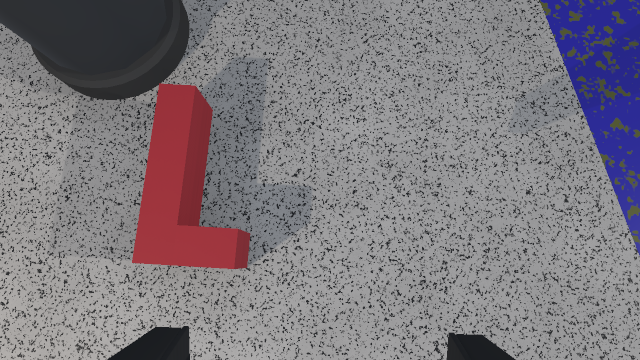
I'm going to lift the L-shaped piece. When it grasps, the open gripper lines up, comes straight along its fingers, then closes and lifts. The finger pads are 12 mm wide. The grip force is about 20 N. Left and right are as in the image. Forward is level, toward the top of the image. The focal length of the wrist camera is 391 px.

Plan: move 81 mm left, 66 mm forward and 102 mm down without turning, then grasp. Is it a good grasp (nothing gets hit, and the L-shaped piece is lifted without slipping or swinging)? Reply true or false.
true

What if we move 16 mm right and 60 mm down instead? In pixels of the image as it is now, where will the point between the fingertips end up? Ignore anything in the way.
(357, 318)

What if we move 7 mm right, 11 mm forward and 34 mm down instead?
(338, 294)

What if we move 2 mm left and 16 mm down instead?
(312, 338)

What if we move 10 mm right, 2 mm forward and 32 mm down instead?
(347, 324)
